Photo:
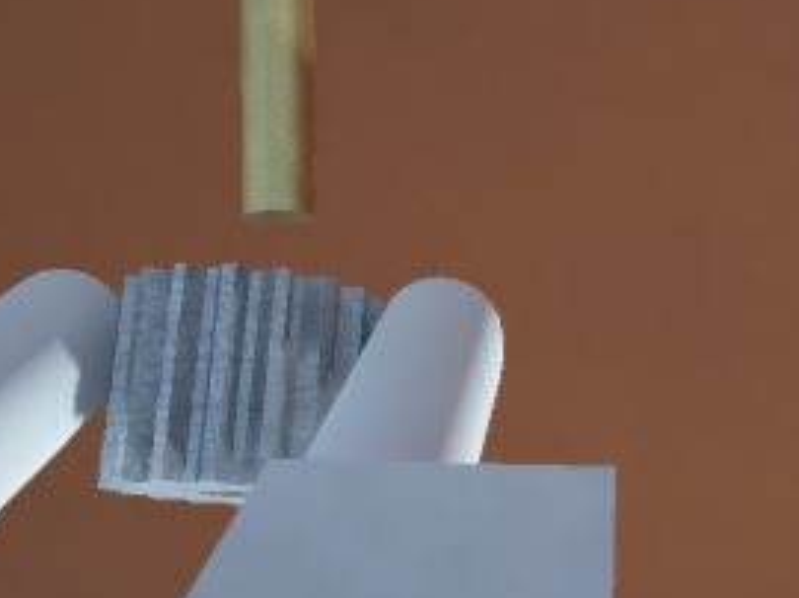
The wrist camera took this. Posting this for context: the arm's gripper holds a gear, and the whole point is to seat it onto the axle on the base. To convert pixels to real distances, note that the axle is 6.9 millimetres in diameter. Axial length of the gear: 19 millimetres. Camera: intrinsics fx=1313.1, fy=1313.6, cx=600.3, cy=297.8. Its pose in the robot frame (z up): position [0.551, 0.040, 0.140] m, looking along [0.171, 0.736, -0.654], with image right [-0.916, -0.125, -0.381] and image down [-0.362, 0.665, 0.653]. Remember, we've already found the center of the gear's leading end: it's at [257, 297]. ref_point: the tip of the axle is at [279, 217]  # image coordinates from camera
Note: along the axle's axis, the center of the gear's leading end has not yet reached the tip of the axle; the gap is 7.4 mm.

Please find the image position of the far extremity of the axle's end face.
[279, 225]

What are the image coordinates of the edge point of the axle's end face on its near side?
[280, 210]

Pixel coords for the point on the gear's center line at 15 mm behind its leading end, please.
[242, 453]

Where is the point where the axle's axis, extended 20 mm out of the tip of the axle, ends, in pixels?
[281, 427]

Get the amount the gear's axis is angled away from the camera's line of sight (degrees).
77°

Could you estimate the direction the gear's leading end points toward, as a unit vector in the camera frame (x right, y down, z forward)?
[0.03, -0.97, 0.24]

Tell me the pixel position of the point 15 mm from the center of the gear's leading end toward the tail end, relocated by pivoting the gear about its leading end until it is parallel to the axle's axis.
[258, 454]

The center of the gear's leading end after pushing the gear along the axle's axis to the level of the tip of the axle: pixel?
[257, 221]

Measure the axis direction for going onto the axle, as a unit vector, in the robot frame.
[0.42, -0.55, -0.72]

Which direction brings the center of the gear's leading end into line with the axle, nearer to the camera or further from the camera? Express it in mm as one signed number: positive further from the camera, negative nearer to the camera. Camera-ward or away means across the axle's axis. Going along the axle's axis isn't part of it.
-1.8

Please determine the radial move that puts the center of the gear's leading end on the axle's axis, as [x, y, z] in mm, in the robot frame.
[-2.4, -1.4, -0.3]

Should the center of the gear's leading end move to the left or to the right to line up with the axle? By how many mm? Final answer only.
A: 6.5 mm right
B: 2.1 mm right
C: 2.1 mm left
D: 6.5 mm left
B

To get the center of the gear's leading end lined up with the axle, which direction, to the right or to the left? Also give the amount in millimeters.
Right, 2.1 mm

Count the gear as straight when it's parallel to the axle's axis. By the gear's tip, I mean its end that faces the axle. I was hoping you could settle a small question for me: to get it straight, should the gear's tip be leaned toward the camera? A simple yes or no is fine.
Yes

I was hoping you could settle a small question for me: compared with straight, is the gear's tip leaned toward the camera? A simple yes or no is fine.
No

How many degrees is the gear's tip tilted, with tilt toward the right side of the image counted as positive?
6°

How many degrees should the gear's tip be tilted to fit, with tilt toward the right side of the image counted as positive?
-6°
